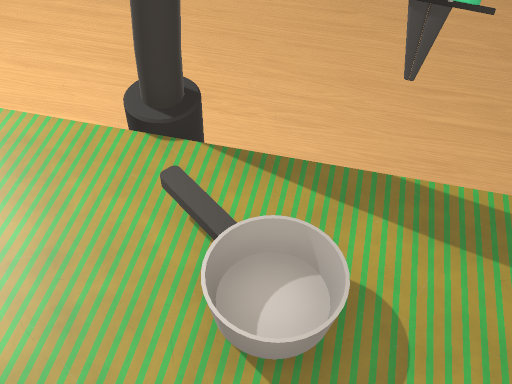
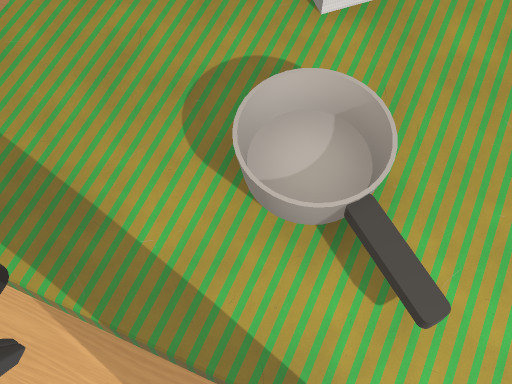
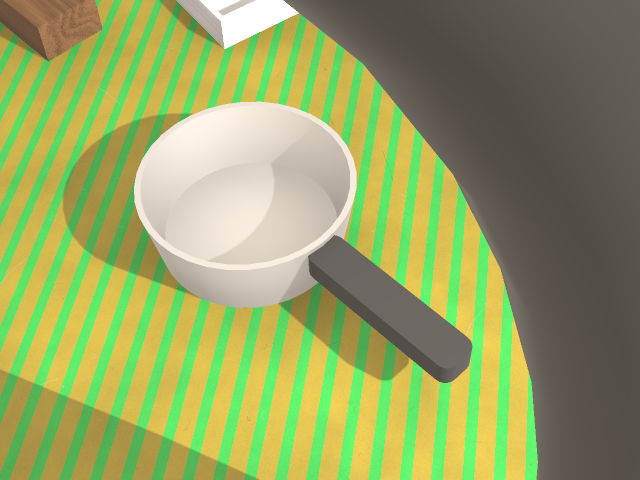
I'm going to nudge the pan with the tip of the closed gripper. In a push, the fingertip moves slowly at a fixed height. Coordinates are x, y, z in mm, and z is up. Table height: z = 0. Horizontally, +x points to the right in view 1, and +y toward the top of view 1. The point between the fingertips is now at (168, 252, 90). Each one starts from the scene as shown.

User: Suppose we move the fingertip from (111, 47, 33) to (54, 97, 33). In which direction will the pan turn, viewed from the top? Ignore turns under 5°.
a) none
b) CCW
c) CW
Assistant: b

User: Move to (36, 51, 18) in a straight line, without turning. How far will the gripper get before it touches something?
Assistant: About 189 mm

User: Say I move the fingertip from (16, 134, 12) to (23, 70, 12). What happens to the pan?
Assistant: It slides along with almost no turn.

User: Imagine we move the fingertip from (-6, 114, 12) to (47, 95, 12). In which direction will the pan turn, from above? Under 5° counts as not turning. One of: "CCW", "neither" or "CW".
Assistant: CW

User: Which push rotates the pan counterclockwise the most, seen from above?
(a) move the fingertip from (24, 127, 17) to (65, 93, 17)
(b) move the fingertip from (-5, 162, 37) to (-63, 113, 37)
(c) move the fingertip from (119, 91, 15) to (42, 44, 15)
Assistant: (b)

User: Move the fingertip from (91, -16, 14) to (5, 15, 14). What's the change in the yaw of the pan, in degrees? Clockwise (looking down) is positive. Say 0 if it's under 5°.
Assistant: 33

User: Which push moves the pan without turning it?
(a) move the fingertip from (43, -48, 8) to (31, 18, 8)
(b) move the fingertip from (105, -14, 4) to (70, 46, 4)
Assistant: (a)
